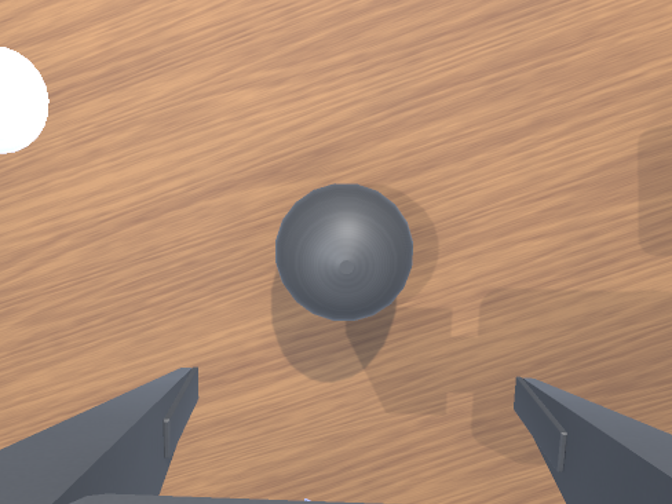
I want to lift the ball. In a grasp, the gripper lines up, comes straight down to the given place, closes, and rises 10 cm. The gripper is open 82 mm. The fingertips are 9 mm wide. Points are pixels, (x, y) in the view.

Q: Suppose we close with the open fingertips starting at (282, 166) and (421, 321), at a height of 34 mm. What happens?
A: It's held firmly, and lifts cleanly.
